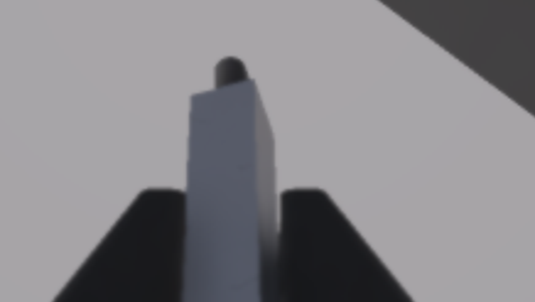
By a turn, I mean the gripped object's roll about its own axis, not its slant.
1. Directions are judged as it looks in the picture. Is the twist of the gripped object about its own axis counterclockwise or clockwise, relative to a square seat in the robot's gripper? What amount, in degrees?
Counterclockwise, 17°
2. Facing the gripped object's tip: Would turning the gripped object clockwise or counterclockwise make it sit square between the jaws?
Counterclockwise
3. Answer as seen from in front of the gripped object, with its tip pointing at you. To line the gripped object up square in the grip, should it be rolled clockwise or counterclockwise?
Counterclockwise
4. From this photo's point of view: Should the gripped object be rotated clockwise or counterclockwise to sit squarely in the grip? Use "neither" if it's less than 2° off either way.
Clockwise
